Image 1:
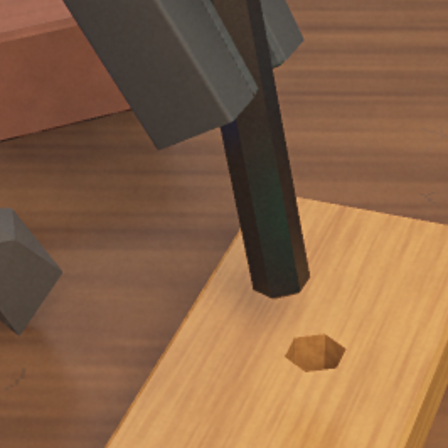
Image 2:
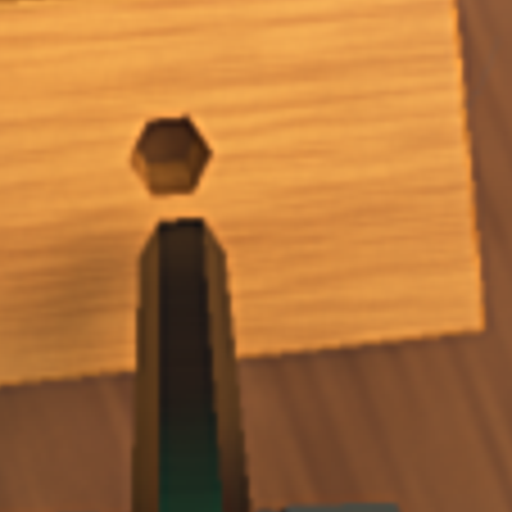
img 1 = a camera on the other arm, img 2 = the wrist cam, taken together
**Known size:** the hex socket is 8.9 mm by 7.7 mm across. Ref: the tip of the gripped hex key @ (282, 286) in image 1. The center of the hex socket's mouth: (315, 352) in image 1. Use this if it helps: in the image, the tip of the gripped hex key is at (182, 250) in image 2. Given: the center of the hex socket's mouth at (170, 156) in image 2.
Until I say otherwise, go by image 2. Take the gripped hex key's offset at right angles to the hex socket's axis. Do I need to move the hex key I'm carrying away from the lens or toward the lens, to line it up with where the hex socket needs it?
I need to move it toward the lens.

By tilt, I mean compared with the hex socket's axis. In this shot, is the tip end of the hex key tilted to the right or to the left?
It's tilted to the right.

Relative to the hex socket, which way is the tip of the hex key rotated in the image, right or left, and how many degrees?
Right, 7 degrees

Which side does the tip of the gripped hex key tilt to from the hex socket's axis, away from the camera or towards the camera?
Towards

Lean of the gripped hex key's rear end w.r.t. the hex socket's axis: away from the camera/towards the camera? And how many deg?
11 degrees away
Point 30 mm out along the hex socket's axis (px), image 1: (317, 173)
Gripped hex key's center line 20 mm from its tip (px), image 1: (257, 154)
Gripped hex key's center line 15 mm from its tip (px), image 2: (186, 375)
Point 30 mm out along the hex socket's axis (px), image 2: (203, 296)
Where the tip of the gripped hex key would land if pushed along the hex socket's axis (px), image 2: (172, 206)
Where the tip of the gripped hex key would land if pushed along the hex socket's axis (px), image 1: (282, 345)
